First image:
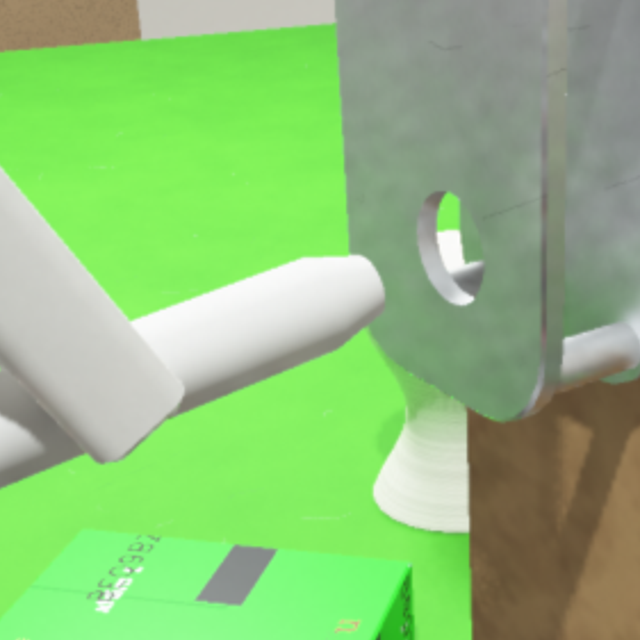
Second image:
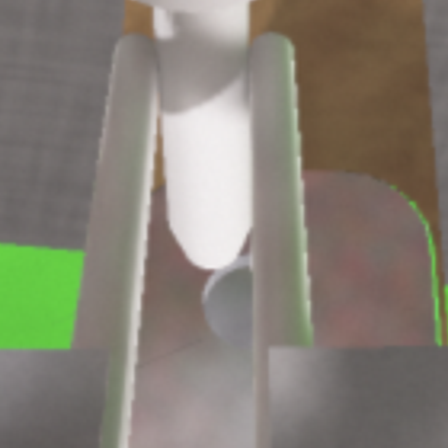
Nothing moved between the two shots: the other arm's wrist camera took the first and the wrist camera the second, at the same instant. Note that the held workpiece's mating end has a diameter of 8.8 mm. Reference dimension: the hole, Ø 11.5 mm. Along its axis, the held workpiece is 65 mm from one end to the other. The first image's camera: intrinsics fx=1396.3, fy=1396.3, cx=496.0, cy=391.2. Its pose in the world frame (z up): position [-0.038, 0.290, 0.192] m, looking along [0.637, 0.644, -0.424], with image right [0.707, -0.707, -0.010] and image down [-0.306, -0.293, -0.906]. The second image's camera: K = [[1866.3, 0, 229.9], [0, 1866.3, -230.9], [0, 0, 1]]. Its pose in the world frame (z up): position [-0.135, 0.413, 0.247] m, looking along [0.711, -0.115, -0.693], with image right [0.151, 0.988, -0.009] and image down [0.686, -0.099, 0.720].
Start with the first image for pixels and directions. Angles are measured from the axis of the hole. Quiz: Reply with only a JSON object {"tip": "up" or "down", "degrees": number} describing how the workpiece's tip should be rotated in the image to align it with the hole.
{"tip": "down", "degrees": 6}

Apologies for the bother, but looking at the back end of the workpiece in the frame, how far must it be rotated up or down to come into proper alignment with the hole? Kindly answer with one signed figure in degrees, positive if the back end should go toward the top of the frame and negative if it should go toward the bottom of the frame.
+6°

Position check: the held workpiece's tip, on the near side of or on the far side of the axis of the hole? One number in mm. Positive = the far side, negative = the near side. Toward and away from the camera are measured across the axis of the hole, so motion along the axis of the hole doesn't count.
-4.2

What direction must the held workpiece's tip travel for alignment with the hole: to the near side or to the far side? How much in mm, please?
4.2 mm to the far side

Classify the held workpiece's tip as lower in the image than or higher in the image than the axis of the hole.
Lower

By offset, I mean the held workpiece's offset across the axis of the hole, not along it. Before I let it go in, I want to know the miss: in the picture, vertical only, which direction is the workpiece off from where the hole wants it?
Down
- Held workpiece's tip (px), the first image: (367, 286)
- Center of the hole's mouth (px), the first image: (449, 248)
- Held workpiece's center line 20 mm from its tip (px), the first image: (171, 362)
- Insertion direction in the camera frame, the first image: [0.80, -0.26, 0.54]
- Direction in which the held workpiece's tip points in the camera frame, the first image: [0.78, -0.36, 0.50]
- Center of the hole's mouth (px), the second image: (254, 301)
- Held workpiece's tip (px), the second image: (212, 245)
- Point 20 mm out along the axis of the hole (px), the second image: (254, 205)
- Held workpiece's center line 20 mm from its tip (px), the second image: (206, 122)
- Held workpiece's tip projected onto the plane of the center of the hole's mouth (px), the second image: (214, 303)
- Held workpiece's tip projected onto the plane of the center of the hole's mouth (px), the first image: (476, 257)

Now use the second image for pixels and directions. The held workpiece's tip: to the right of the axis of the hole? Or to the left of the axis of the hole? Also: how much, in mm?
4.5 mm left

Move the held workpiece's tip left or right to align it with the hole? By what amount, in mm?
4.5 mm right

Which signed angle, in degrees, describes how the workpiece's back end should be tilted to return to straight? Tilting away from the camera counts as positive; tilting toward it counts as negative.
-6°

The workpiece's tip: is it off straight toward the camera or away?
Toward, by 6°.
